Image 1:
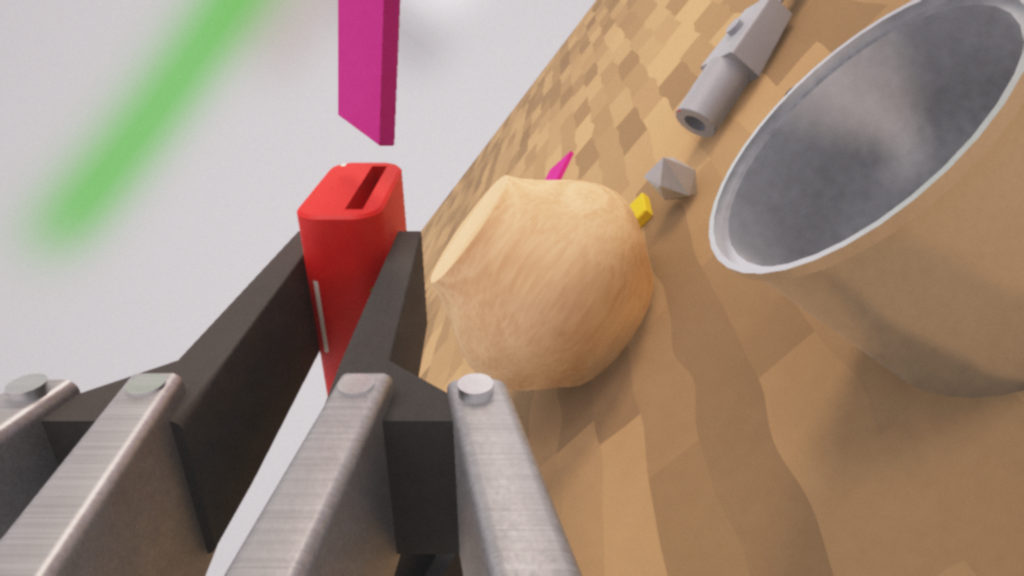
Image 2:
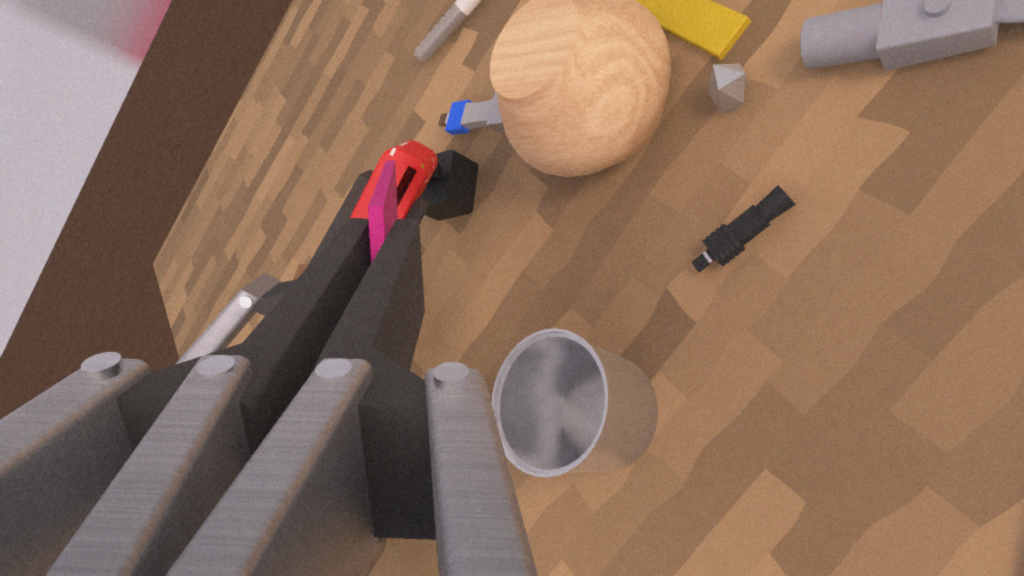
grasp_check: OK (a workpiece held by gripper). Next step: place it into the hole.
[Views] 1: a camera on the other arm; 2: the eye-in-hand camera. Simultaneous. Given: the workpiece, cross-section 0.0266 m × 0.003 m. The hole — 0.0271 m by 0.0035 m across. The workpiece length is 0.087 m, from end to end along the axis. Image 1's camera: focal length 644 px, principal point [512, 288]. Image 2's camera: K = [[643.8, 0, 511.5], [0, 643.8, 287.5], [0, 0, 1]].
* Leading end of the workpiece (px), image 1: [364, 129]
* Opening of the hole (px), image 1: [367, 185]
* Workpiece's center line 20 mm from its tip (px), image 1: [366, 23]
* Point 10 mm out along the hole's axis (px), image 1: [362, 137]
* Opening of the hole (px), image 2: [394, 202]
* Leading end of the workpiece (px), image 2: [392, 201]
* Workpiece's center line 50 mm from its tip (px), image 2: [386, 233]
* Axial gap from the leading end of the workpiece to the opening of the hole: 0.011 m
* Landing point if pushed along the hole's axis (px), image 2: [397, 196]
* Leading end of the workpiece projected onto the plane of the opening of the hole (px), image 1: [369, 182]

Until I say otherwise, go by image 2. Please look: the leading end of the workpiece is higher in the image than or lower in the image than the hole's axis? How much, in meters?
Higher, 0.002 m

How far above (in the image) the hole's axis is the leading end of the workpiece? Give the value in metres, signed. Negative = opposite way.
0.002

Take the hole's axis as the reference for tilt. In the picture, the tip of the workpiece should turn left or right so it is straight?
right

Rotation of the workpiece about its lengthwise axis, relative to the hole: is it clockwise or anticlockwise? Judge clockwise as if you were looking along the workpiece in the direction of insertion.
Anticlockwise

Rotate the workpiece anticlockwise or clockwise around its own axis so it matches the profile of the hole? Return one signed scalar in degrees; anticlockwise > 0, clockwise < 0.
-29.6

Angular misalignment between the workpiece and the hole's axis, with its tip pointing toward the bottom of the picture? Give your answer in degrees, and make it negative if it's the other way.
-0.8

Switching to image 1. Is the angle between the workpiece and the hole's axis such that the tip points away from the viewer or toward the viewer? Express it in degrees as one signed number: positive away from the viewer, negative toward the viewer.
-1.4

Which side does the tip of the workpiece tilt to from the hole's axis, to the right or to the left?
Left
